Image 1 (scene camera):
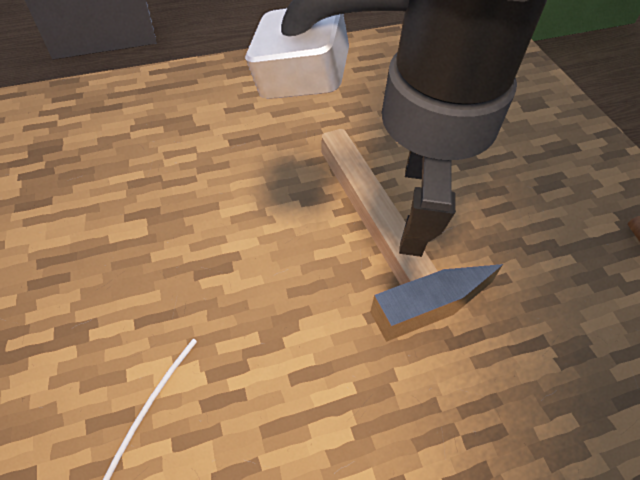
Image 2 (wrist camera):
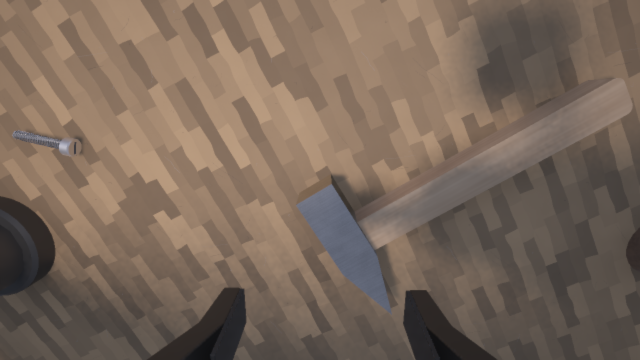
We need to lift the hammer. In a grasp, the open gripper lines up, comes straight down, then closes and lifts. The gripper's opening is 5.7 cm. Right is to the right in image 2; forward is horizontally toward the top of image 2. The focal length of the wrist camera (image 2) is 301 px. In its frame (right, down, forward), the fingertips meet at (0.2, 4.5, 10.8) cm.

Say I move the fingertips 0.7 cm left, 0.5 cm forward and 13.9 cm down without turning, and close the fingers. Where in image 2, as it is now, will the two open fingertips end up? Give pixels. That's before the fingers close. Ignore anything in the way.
(281, 185) and (352, 185)

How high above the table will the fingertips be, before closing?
1.6 cm

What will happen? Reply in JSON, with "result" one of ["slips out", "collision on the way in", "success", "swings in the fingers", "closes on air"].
{"result": "slips out"}

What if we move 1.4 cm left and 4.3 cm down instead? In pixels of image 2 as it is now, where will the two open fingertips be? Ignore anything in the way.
(240, 248) and (354, 249)

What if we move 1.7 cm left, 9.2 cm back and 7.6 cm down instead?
(257, 348) and (340, 349)
